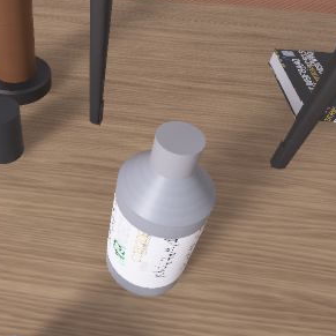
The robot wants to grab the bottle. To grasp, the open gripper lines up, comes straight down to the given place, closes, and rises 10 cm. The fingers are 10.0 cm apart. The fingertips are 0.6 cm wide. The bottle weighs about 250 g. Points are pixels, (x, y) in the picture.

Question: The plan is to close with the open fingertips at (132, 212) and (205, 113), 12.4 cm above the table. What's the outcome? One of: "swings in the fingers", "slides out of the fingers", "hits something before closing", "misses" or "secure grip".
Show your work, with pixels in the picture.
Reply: Way in: clear.
The fingers overlap it by 1.7 cm from their tips.
Width at the pads: 2.7 cm
Once gripped, the pads press on it head-on.
Weight: about 250 g
Center of mass: (155, 219), 0.1 cm horizontally from the middle of where it's gripped
The pads can hold that.
Answer: secure grip
